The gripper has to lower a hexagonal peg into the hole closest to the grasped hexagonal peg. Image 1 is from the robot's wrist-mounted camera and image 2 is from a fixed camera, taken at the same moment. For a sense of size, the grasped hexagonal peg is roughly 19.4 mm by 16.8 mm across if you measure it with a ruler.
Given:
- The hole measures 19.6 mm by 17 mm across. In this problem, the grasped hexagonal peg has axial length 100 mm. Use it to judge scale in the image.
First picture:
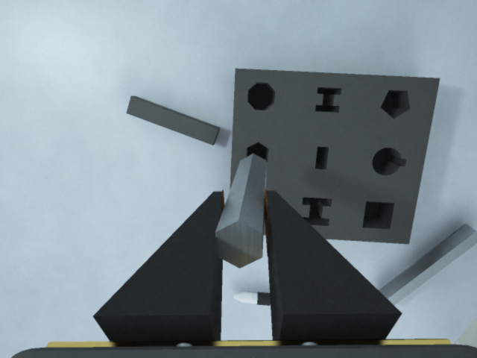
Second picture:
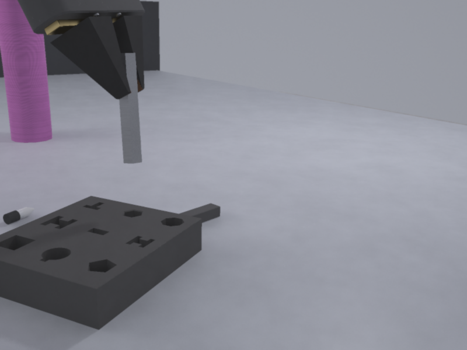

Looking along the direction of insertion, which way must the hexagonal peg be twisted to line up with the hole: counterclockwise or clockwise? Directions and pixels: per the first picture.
clockwise
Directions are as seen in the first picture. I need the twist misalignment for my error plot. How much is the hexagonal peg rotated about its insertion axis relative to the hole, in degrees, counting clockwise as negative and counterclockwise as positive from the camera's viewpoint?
4°
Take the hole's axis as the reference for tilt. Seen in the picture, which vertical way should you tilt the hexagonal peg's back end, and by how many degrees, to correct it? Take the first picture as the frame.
Up, 4°
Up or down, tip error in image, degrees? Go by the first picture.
Up 4°
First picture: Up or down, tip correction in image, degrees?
Down 4°
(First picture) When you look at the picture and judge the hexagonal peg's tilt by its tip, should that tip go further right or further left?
The tip should go further left.
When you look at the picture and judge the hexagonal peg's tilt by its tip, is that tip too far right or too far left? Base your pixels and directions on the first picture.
The tip is too far right.
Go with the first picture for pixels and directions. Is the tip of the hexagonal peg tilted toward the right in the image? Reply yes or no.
yes
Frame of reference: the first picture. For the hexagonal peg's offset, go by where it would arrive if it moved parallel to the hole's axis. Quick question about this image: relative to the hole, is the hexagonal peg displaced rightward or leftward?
It's displaced leftward.
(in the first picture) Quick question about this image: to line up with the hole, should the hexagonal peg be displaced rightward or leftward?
It should be displaced rightward.
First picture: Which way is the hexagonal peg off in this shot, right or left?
It's off to the left.
